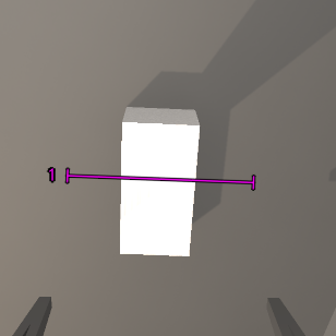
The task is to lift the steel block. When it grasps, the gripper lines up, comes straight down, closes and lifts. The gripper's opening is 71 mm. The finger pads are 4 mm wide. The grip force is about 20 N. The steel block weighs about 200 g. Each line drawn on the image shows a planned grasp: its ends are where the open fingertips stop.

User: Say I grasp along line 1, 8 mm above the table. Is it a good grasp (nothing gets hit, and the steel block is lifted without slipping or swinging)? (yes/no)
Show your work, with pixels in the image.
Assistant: Open fingertips: (67, 175) and (253, 182)
Way in: clear.
The fingers overlap it by 11 mm from their tips.
Width at the pads: 25 mm
Once gripped, the pads press on it head-on.
Weight: about 200 g
Center of mass: (157, 181), 0 mm horizontally from the middle of where it's gripped
The pads can hold that.
Answer: yes
